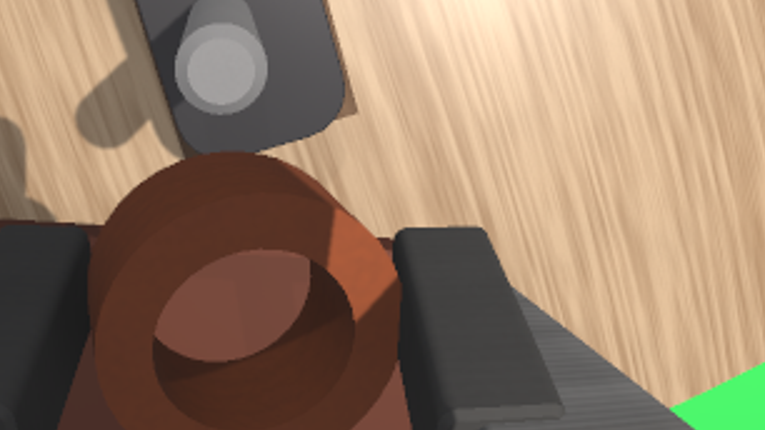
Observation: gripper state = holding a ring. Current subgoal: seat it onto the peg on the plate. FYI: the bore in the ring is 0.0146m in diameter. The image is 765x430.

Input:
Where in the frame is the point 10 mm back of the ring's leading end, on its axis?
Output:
(253, 340)

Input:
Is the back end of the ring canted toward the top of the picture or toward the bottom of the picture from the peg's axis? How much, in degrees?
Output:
0 degrees

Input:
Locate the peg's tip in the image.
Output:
(221, 71)

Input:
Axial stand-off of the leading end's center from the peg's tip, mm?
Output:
Unclear from nearly end-on: probably 58 to 71 mm. A look from the side would help.

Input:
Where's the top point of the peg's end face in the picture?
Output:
(220, 38)

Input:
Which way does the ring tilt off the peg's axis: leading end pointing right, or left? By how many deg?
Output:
left, 11 degrees

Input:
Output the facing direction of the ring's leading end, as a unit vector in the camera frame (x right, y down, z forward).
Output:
[-0.26, -0.25, 0.93]

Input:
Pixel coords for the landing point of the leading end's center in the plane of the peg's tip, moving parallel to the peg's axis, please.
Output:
(221, 112)

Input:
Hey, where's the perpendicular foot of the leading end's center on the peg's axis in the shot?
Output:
(223, 211)

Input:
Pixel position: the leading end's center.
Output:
(224, 283)

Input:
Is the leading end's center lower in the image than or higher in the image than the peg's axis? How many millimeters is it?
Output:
lower, 6.2 mm

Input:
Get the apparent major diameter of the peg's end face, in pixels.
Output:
67 px

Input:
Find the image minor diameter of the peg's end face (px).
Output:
66 px

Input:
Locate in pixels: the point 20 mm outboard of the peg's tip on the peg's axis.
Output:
(221, 100)
